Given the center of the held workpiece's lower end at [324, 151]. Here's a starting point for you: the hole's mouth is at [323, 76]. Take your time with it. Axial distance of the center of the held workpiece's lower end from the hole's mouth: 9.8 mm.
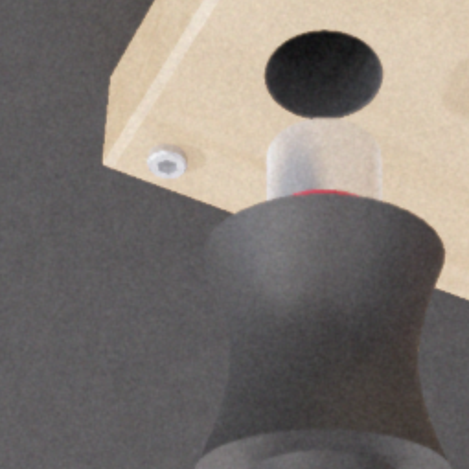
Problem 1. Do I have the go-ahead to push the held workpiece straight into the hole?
Not yet. Tilt the held workpiece's rear end 7 degrees toward the viewer, pivoting on its tip. Then guide it straight in.

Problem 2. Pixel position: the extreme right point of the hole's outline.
[380, 75]

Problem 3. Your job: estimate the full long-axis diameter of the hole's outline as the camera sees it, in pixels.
113

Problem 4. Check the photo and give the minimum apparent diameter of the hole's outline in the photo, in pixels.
85

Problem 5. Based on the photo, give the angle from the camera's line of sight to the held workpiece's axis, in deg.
55

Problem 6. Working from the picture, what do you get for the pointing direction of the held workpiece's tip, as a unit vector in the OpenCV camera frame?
[0.01, -0.95, 0.32]

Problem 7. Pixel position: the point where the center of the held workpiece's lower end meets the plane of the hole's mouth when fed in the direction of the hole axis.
[323, 77]
